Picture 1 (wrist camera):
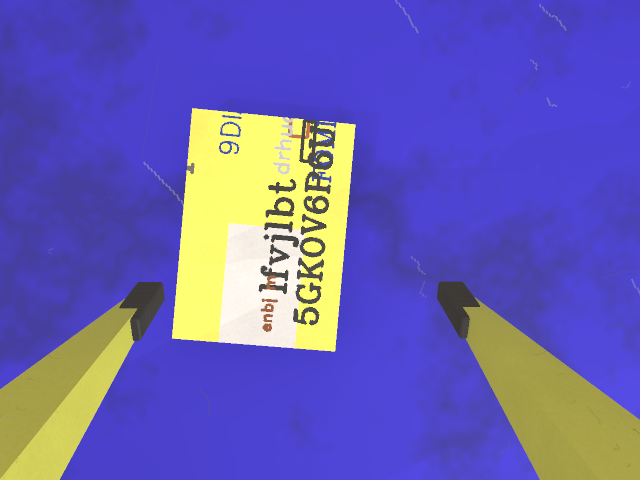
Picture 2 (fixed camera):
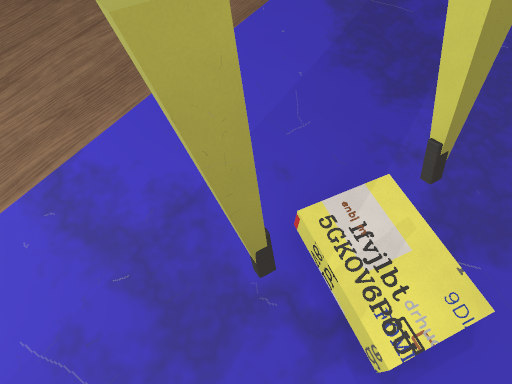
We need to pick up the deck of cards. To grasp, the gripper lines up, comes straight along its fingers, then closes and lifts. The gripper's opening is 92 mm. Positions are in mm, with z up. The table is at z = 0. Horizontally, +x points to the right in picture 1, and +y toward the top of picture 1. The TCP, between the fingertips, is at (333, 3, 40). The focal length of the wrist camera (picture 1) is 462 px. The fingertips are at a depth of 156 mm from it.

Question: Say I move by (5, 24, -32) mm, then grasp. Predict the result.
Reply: A finger hits the deck of cards on the way in.

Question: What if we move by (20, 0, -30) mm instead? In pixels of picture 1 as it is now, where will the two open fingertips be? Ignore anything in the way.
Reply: (236, 281) and (462, 281)

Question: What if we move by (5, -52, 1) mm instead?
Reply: (179, 446) and (451, 441)

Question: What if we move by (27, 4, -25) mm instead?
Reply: (253, 272) and (486, 271)

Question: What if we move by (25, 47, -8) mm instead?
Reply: (241, 154) and (499, 156)
